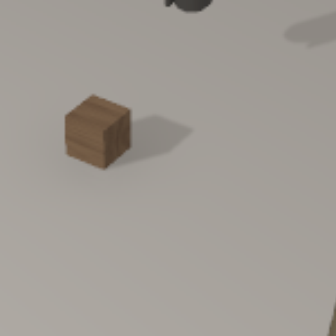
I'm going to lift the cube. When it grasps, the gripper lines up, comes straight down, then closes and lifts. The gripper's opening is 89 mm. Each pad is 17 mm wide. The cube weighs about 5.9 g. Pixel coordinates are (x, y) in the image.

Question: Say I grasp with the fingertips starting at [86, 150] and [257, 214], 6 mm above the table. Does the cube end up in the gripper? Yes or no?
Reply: No
